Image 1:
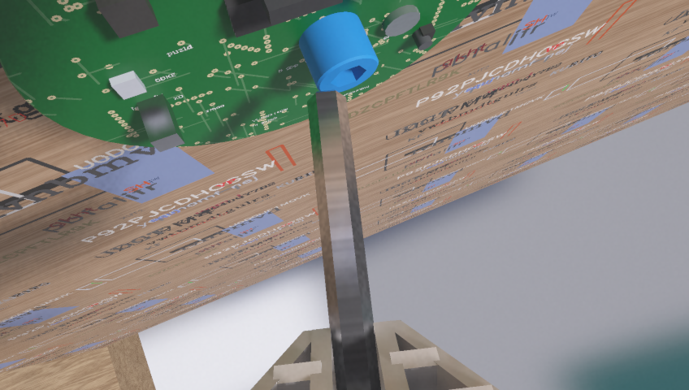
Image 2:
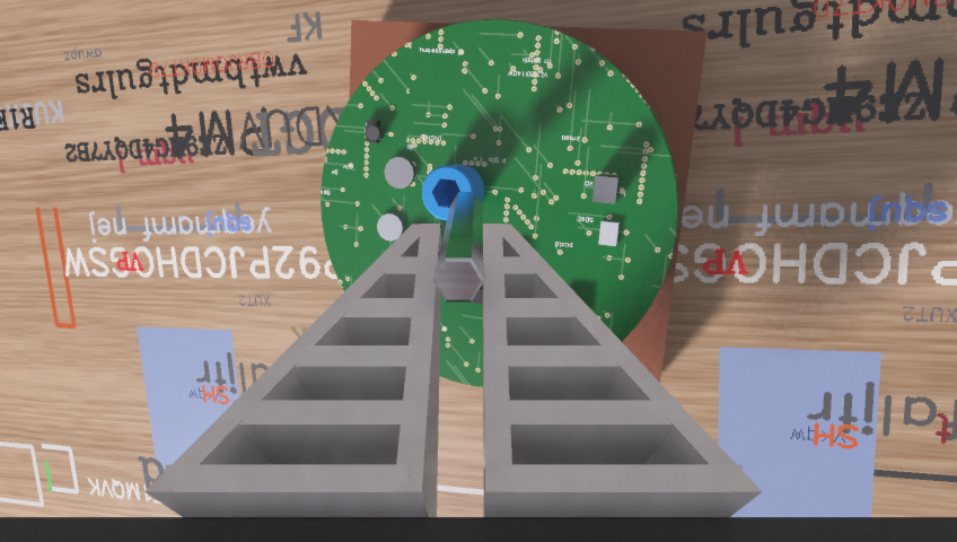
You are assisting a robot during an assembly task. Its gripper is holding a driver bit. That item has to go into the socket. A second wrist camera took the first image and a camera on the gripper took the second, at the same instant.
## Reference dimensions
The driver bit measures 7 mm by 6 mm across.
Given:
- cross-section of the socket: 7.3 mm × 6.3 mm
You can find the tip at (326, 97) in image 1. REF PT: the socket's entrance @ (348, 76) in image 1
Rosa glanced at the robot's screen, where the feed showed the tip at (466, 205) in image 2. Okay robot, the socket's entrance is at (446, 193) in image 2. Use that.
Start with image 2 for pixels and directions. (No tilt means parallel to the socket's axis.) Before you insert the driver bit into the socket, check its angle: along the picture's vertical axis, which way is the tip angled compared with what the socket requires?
Up
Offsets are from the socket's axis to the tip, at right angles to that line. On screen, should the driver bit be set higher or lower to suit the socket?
higher
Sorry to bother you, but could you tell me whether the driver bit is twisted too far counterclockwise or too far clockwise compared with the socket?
Counterclockwise
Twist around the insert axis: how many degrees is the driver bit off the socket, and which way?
4°, counterclockwise
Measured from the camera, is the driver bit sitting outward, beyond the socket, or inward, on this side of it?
Inward
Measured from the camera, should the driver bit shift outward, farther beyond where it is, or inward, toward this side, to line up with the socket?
Outward
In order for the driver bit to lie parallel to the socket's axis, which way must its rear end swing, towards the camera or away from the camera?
Away
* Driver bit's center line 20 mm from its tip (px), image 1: (338, 206)
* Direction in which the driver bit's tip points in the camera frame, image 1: [-0.11, -0.96, 0.25]
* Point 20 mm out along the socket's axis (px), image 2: (414, 201)
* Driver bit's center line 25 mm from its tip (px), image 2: (464, 227)
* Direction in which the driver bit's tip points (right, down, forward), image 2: [0.00, -0.26, 0.97]
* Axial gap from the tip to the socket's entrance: 3.1 mm
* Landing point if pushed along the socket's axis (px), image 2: (470, 204)
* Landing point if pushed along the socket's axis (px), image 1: (319, 82)
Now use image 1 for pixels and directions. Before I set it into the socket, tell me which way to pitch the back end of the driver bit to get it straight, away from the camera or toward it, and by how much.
Away from the camera by 6°
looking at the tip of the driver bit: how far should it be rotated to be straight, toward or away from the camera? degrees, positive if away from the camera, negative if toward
-6°
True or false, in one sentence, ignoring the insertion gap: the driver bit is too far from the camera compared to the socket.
False, it is not too far from the camera.
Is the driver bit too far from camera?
No
